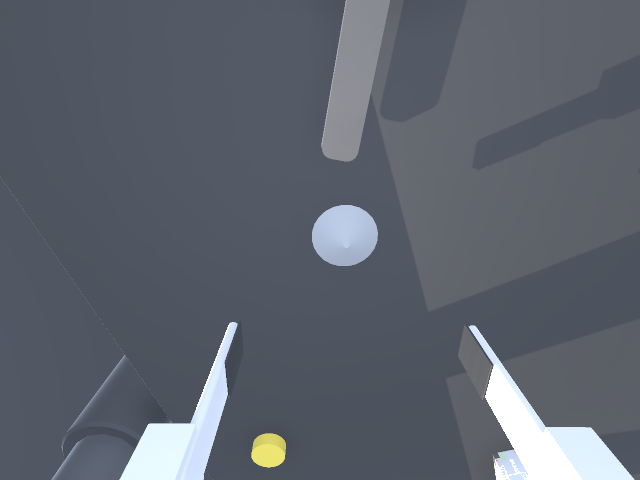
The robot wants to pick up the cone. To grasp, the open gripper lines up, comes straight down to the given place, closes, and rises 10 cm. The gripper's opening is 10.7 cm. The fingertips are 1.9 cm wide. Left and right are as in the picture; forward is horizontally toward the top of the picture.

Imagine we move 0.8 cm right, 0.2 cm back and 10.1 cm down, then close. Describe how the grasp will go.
The fingers miss it, and close on air.
